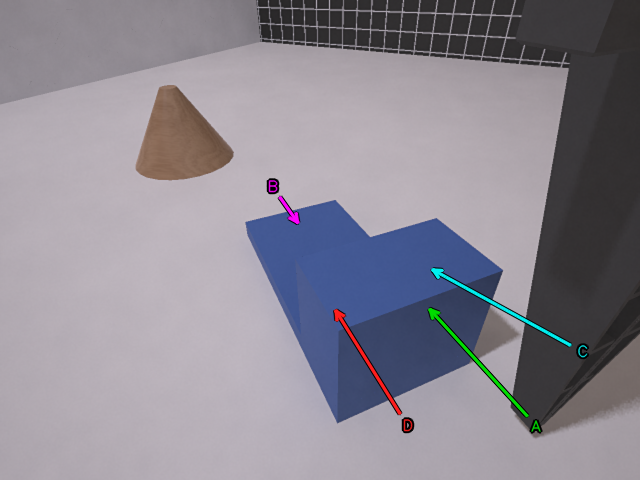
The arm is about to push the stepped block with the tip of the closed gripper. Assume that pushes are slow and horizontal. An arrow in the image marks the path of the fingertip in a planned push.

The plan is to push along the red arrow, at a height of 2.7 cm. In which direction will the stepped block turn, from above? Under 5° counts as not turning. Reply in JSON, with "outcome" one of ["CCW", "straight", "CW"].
{"outcome": "CW"}
